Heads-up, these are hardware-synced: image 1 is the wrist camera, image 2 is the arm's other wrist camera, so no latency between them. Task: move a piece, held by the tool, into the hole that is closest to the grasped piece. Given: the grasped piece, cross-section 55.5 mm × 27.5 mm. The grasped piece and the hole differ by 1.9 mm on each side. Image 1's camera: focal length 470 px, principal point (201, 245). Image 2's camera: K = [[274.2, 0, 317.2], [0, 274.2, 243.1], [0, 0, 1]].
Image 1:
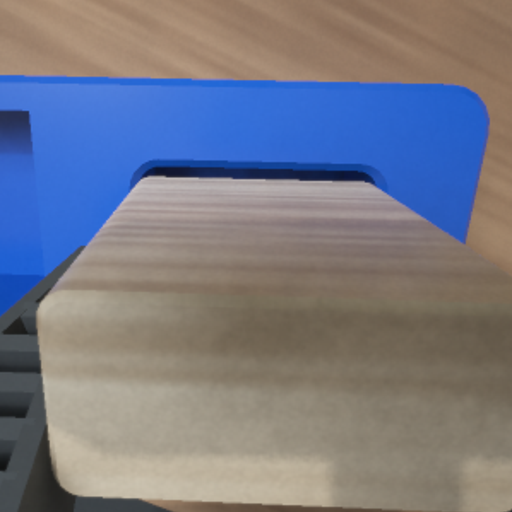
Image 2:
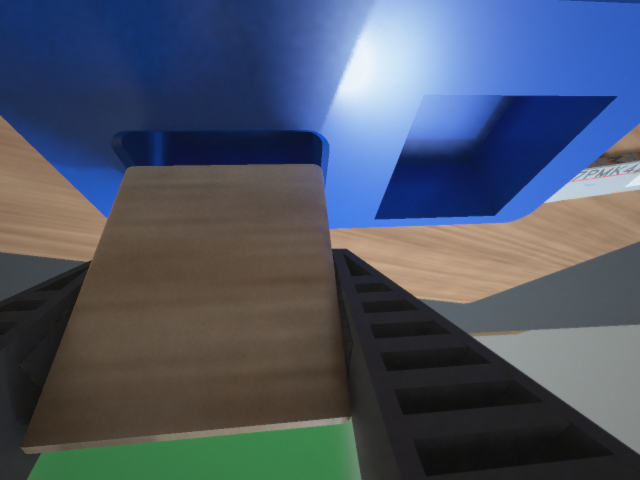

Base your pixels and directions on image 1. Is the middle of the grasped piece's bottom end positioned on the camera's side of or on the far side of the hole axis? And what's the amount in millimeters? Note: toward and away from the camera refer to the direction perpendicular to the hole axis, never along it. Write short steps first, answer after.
Image 1: leading end at (253, 235), hole at (255, 231)
Image 2: leading end at (235, 194), hole at (232, 175)
Let g be the gap along the axis, d the offset away from image 1's camera, and s the offset to the right in image 1
s ≈ -0.8 mm
In image 1 it looks 0.9 mm out along the axis: 0.3 g + 0.95 d + 0.01 s = 0.9
In image 2 it looks 5.9 mm out along the axis: 0.73 g - 0.58 d + 0.36 s = 5.9
Solving: g = 7.4 mm, d = -1.4 mm
Answer: 1.4 mm to the camera's side
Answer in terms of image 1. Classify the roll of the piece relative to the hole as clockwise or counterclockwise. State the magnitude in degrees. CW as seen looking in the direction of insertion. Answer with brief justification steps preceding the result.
Across its leading end, its midline runs from (140, 232) to (367, 239)
Matched to the hole, that would run from (140, 232) to (367, 239)
So it's rolled about 0°
Answer: 0°
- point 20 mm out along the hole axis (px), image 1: (262, 259)
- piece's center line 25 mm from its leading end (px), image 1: (262, 276)
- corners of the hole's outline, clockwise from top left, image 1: (137, 166), (382, 173), (365, 291), (139, 284)
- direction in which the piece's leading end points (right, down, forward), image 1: [0.03, -0.33, 0.94]
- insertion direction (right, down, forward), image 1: [0.03, -0.32, 0.95]
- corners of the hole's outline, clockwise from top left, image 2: (110, 136), (324, 135), (318, 203), (160, 207)
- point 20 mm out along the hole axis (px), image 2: (227, 225)
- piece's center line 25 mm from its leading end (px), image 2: (228, 264)
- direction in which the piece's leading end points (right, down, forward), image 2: [-0.08, -0.86, 0.51]
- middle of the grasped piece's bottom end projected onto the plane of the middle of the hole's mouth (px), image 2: (236, 178)
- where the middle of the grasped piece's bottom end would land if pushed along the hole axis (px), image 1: (251, 227)
